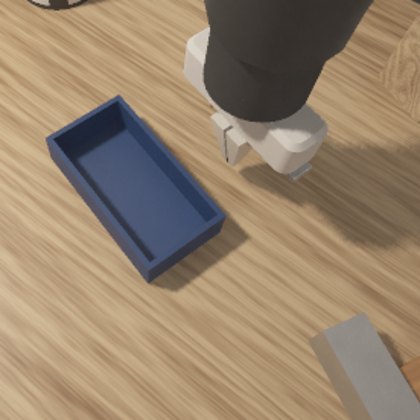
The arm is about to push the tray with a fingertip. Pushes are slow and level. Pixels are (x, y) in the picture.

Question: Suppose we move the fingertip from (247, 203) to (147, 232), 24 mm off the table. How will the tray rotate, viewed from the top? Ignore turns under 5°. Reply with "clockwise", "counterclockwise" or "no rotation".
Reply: clockwise
